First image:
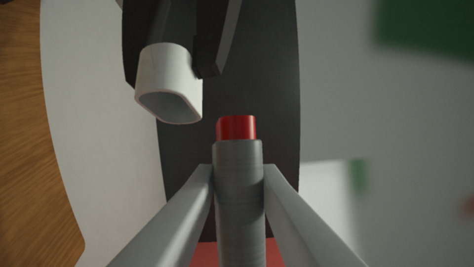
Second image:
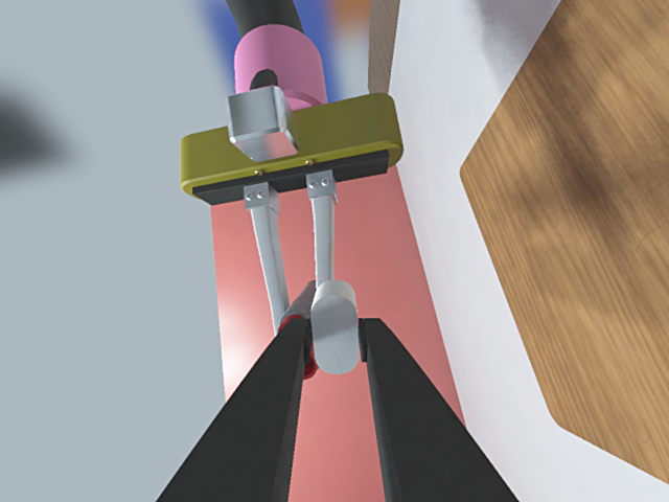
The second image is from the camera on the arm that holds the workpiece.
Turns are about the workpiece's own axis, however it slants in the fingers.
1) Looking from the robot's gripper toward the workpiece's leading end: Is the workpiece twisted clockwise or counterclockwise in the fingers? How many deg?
counterclockwise, 3°
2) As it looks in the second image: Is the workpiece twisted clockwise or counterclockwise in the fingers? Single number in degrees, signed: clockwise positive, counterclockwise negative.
-3
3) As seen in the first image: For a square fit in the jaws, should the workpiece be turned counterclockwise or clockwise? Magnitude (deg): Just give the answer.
counterclockwise, 3°
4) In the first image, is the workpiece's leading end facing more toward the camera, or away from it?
toward
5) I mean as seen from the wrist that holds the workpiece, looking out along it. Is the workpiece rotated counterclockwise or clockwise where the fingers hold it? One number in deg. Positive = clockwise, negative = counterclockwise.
-3
